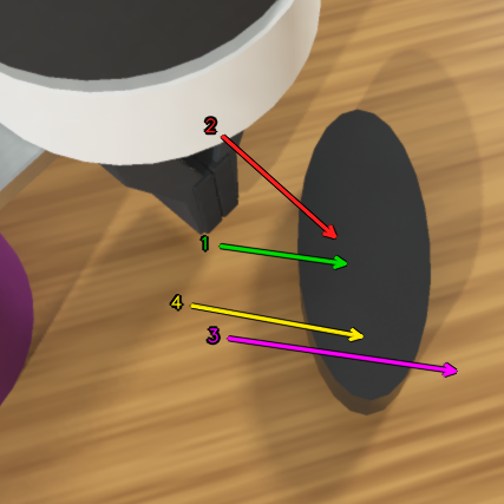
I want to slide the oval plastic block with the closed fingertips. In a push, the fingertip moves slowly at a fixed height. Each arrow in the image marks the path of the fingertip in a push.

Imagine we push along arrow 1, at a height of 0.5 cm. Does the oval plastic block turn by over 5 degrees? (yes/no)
no
